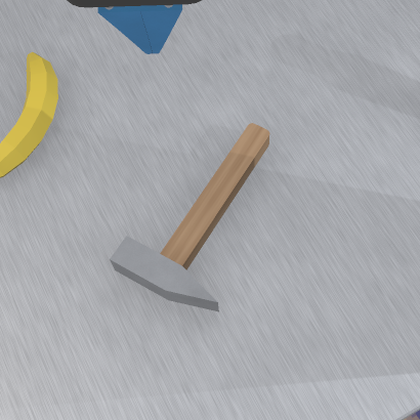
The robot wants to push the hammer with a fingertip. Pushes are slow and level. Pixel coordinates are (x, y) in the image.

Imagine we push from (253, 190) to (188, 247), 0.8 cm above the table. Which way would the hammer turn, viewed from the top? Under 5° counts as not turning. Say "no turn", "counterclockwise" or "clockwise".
counterclockwise
